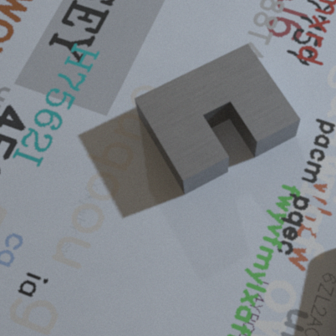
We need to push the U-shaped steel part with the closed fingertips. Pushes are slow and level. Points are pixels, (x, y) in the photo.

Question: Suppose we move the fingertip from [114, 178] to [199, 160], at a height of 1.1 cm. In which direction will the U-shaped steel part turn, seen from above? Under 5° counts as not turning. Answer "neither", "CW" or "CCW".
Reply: CCW

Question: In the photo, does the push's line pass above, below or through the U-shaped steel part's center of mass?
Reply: Below it
